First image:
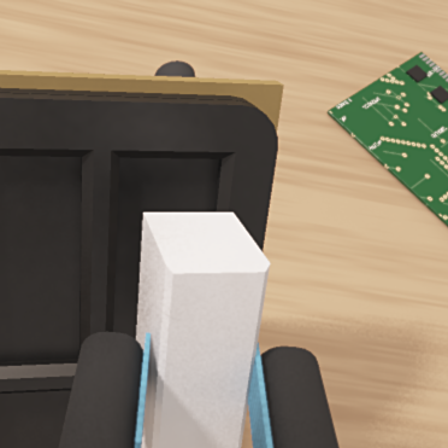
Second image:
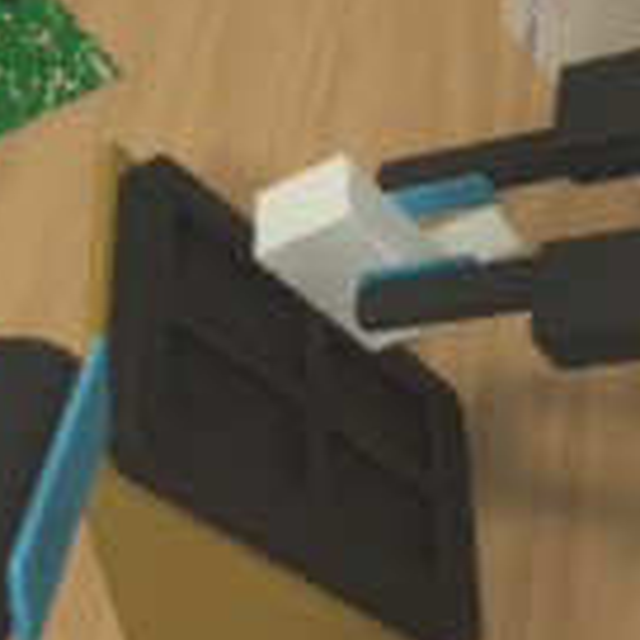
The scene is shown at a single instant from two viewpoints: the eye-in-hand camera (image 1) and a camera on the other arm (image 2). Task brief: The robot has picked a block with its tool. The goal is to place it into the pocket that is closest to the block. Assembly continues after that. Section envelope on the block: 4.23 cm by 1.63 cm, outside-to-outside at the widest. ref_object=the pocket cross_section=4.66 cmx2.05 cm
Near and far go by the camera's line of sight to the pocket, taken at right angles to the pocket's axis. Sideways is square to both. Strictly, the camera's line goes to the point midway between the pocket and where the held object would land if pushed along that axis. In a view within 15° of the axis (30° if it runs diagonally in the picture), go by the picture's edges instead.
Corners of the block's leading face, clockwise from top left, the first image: (147, 215), (225, 215), (204, 398), (136, 402)
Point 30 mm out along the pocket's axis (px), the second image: (362, 246)
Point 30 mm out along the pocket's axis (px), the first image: (197, 344)

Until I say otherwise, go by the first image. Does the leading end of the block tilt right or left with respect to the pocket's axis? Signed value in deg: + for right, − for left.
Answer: 0

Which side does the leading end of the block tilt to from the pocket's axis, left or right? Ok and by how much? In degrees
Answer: 0°
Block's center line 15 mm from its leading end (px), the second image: (370, 251)
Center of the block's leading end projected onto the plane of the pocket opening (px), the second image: (256, 302)
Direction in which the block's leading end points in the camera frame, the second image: [-0.84, 0.33, 0.43]
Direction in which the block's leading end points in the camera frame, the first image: [-0.18, -0.50, 0.84]

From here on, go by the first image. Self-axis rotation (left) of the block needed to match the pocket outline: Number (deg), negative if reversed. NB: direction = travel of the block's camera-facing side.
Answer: 0
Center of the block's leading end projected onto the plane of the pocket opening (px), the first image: (163, 279)
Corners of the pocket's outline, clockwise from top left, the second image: (182, 205), (312, 307), (313, 382), (179, 283)
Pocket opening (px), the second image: (250, 296)
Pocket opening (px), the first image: (165, 270)
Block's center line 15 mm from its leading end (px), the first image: (195, 356)

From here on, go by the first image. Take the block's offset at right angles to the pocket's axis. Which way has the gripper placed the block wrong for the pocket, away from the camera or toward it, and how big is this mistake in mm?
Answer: Away from the camera, 1.7 mm.

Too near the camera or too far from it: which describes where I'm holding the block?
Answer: Too far from it.
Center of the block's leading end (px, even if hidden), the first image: (178, 314)
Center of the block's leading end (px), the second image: (313, 276)

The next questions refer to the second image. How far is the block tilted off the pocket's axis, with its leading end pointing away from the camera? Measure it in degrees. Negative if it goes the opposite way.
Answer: 0
